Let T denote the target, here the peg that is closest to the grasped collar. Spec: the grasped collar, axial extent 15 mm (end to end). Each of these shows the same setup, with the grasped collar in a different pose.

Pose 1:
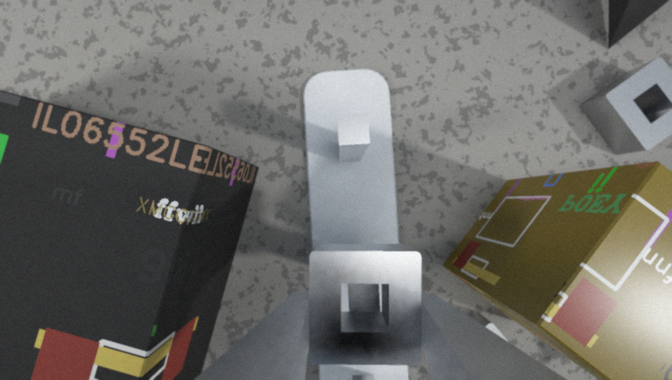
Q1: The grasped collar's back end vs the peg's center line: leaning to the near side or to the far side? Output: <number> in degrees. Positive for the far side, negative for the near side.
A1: 0.0
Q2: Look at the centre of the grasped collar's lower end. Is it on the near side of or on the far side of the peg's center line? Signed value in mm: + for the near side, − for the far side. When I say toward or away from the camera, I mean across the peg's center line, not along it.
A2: 3
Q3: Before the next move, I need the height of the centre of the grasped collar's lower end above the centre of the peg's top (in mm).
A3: 2 mm

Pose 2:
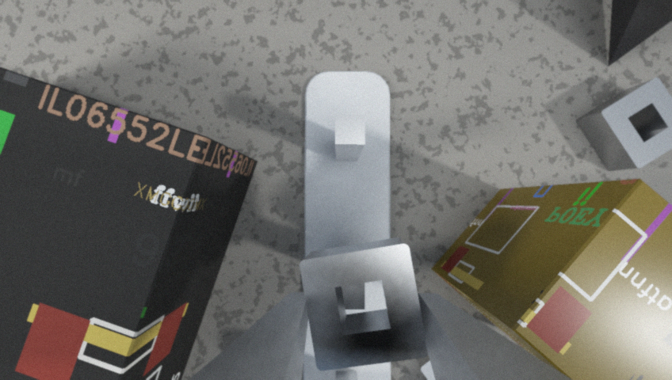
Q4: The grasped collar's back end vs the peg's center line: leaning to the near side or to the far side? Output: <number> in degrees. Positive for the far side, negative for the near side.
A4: -0.9
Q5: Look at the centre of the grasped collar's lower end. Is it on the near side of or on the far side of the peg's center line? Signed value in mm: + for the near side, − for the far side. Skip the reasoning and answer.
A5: 1
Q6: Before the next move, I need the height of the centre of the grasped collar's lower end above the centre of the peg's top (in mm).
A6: 4 mm
